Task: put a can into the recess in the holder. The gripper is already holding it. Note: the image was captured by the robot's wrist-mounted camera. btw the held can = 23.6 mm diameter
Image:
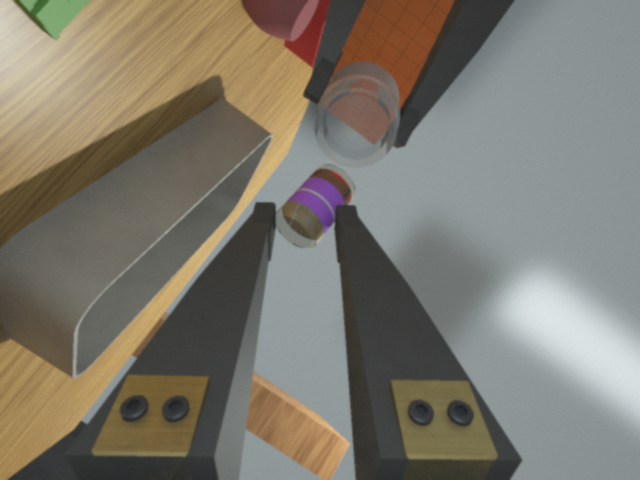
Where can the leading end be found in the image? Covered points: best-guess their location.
(337, 181)
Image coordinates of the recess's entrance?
(355, 130)
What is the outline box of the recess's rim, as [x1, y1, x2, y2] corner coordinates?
[322, 96, 388, 160]
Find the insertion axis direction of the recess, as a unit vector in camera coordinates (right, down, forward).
[0.15, -0.61, 0.78]
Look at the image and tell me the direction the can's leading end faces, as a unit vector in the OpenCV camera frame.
[0.53, -0.67, 0.52]
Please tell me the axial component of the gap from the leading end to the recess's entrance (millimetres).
10
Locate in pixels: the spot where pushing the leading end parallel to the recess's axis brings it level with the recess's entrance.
(339, 172)
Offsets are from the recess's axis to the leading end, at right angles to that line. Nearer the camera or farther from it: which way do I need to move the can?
Nearer the camera.
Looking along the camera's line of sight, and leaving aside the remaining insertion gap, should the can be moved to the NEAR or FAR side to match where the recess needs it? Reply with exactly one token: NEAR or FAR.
NEAR
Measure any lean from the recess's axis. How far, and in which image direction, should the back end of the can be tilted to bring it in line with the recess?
21° to the right
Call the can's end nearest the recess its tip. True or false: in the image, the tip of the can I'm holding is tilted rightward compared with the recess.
True
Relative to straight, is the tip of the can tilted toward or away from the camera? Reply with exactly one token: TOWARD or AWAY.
TOWARD
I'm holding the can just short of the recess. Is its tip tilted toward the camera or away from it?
Toward the camera.
